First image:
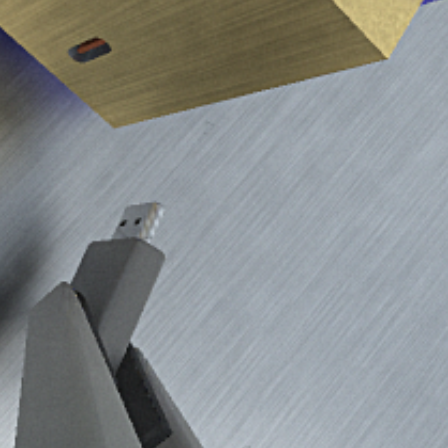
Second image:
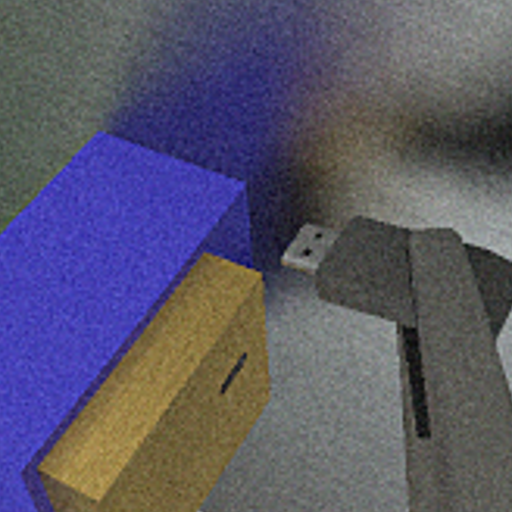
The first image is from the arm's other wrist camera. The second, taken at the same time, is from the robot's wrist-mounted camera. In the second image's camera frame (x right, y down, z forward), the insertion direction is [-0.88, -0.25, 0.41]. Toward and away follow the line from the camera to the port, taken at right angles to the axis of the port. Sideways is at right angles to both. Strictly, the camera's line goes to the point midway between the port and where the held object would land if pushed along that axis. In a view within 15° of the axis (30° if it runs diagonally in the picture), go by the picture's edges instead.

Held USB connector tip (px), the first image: (145, 207)
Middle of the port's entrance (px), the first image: (88, 50)
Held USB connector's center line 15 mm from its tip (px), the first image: (105, 296)
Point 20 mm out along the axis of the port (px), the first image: (6, 171)
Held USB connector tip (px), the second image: (294, 244)
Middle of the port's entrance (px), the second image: (233, 374)
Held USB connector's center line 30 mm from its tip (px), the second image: (483, 296)
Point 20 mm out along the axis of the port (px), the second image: (345, 419)
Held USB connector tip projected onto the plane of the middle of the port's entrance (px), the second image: (256, 230)
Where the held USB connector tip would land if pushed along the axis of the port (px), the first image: (167, 173)
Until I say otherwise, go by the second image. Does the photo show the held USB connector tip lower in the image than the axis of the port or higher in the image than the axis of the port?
Higher
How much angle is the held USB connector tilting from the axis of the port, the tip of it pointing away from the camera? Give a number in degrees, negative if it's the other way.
7
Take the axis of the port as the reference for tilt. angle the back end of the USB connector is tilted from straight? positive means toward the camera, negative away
+7°
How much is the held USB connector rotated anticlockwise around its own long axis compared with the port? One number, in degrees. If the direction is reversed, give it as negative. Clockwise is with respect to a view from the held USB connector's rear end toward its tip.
1
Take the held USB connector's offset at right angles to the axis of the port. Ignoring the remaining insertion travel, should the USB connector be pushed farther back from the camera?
Yes.
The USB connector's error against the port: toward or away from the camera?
Toward
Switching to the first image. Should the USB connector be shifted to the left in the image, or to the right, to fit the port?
It should be shifted to the left.
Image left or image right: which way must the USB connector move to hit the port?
Image left
